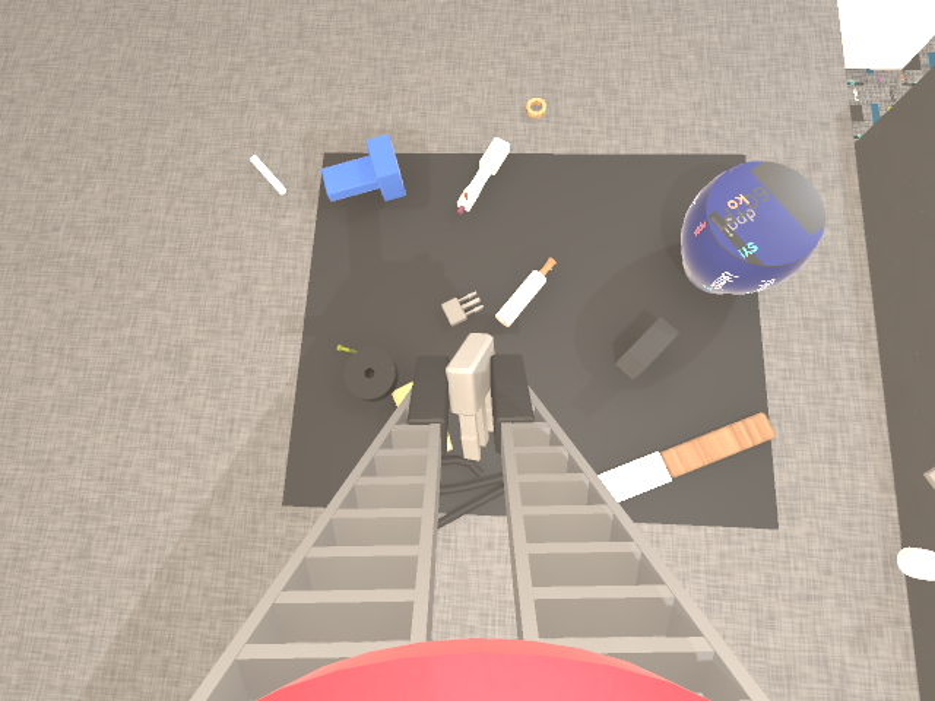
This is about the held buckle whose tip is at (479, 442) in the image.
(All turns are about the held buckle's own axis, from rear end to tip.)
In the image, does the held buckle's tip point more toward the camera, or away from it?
away

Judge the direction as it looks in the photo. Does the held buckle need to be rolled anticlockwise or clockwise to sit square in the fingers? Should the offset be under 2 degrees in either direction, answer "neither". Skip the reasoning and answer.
anticlockwise

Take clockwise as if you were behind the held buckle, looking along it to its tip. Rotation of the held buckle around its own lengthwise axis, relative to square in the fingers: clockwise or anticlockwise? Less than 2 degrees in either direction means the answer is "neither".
clockwise

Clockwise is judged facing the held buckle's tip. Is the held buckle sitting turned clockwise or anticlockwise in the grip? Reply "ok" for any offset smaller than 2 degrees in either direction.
anticlockwise

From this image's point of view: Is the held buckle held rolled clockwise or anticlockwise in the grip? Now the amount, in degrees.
19 degrees clockwise
